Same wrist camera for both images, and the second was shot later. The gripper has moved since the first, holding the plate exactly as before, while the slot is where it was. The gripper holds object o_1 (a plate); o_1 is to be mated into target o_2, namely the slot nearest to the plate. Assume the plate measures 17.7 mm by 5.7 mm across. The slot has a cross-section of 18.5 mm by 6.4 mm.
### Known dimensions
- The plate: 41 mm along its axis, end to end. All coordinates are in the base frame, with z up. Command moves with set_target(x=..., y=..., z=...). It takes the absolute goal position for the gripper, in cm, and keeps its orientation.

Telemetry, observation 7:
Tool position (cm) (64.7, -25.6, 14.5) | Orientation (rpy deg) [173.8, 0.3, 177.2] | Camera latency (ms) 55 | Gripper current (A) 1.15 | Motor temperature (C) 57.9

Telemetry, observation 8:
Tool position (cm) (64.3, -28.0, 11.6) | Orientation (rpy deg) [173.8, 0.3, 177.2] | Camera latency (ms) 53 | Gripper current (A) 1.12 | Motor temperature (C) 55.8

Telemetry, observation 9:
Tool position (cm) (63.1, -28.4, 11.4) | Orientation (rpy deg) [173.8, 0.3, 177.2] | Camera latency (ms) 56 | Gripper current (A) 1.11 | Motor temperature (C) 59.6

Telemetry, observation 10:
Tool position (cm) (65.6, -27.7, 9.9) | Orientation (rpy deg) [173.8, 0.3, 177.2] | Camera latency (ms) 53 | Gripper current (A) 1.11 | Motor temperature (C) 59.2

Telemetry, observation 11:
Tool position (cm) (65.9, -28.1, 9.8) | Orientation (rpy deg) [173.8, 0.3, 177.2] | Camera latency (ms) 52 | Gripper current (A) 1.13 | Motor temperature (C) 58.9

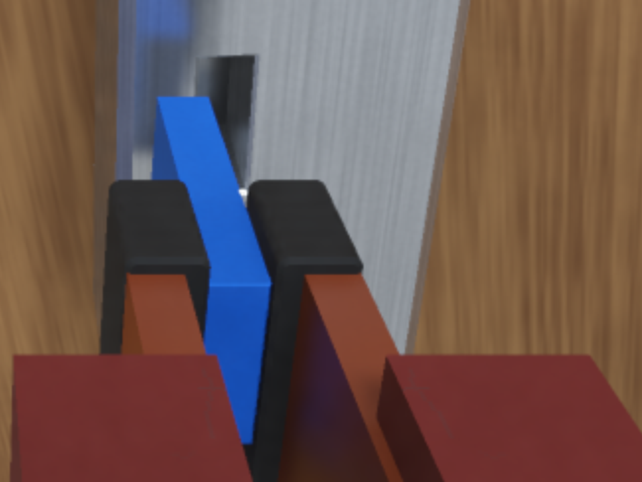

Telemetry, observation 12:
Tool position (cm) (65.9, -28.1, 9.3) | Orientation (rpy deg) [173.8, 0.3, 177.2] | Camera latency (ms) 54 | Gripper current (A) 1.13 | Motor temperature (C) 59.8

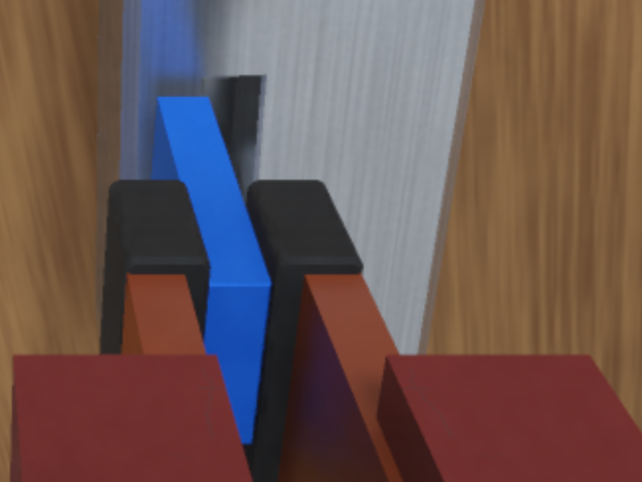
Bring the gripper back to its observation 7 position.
set_target(x=64.7, y=-25.6, z=14.5)

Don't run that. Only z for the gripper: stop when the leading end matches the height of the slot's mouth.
set_target(x=65.9, y=-28.1, z=9.0)
